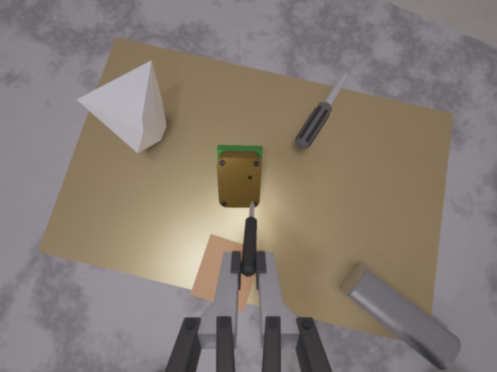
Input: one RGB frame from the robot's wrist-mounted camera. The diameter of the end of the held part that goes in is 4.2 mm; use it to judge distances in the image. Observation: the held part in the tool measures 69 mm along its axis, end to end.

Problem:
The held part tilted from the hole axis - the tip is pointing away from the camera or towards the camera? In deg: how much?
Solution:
3° towards
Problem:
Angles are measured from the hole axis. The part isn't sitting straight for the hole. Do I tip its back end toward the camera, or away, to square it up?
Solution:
Toward
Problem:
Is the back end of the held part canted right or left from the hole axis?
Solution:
Left
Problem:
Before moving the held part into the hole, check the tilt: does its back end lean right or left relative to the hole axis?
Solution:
Left
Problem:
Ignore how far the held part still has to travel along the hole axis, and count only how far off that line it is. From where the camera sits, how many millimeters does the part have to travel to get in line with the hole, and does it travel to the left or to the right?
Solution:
1.7 mm, to the left
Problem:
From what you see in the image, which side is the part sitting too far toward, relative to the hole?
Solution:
The right
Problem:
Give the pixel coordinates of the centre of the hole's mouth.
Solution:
[250, 177]
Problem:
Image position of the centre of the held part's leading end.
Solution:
[252, 201]
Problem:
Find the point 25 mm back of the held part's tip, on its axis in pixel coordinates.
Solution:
[251, 221]
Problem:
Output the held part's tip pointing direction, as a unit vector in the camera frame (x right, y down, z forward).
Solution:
[0.05, -0.56, 0.82]
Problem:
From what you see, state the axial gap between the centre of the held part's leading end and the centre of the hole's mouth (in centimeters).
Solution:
3.96
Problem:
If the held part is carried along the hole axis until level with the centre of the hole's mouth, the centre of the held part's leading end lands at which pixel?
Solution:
[251, 177]
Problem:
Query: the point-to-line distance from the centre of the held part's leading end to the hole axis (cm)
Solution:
0.17
